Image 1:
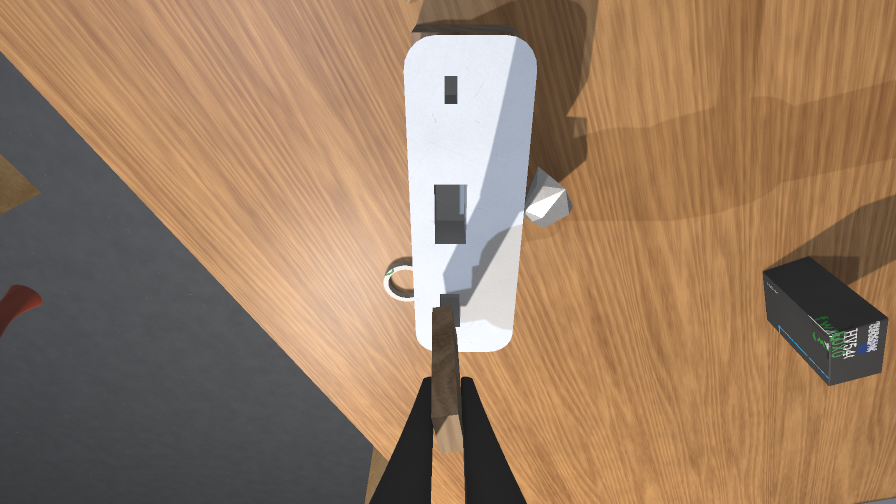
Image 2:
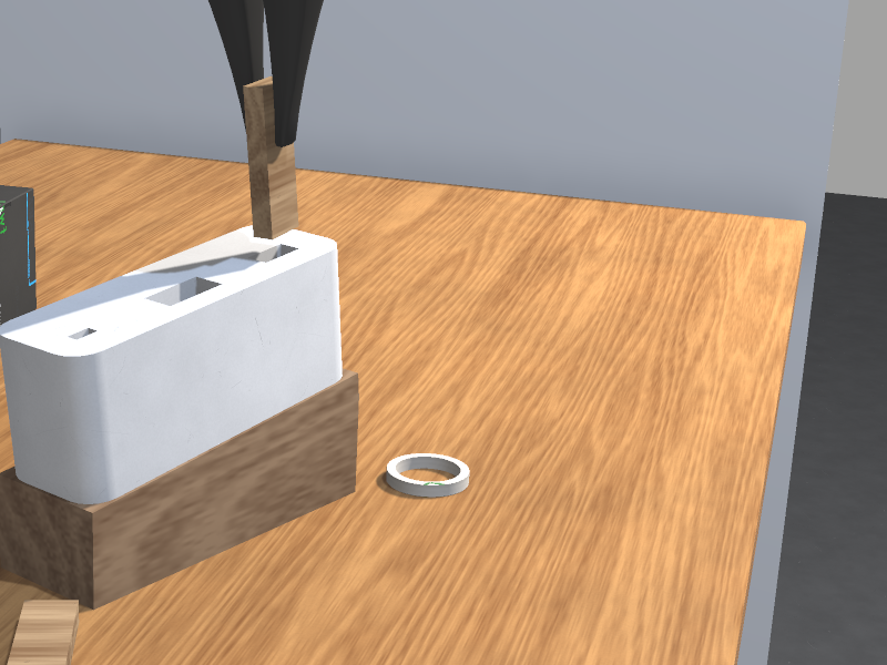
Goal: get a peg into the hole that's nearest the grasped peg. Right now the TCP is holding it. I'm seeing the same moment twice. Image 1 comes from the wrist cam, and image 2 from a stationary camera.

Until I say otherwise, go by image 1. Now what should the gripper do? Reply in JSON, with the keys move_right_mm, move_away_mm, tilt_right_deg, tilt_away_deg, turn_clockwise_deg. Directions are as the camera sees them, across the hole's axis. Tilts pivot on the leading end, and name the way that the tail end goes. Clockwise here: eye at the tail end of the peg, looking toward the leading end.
{"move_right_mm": 2.4, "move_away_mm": 0.4, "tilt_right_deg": -2, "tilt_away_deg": -1, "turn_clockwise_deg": 8}

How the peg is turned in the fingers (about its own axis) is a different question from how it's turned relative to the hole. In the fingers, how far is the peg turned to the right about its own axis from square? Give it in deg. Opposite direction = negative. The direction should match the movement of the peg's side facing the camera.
-8

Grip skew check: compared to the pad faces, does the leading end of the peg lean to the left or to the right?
left

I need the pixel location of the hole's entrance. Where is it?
(450, 310)

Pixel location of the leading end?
(445, 322)

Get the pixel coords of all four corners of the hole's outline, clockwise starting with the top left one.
(440, 294), (460, 294), (460, 326), (440, 326)

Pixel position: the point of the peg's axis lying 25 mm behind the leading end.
(446, 363)

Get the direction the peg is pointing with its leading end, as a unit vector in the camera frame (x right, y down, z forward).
[-0.03, -0.48, 0.88]

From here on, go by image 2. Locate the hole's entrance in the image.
(273, 253)

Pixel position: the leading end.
(276, 231)

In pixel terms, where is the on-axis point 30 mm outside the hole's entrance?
(269, 177)

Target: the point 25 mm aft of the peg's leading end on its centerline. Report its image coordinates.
(272, 167)

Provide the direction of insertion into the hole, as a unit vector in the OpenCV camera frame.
[0.02, 0.92, 0.39]

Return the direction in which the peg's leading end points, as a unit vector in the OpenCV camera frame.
[0.03, 0.93, 0.36]

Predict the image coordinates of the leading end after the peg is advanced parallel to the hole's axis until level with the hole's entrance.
(277, 254)

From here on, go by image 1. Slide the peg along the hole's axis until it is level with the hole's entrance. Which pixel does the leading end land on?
(445, 310)

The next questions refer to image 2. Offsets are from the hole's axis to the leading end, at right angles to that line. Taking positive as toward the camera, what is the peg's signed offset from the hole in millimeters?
+1.9 mm

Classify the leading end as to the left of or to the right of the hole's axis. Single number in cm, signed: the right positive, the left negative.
0.15

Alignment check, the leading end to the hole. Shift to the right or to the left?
left
